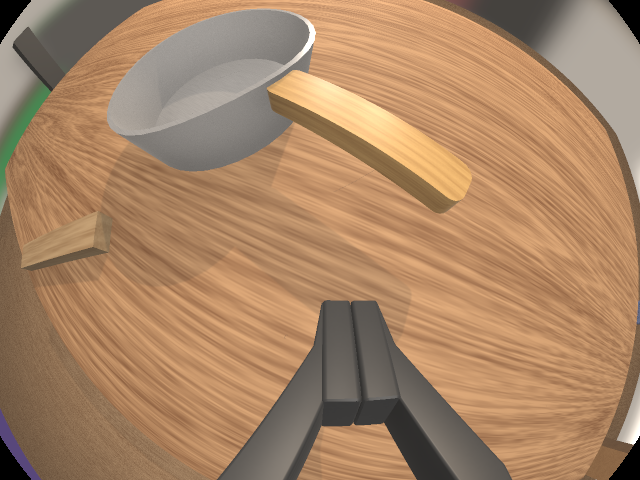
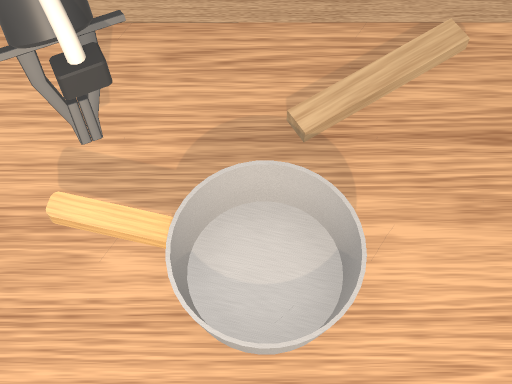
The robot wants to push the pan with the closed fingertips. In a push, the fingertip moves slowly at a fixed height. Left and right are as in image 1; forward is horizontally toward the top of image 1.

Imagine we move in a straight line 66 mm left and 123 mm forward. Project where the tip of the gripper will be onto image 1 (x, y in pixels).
(225, 86)

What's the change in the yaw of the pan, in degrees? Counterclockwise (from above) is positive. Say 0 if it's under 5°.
0

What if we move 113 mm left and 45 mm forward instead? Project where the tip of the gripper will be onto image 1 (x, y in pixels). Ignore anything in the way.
(121, 210)
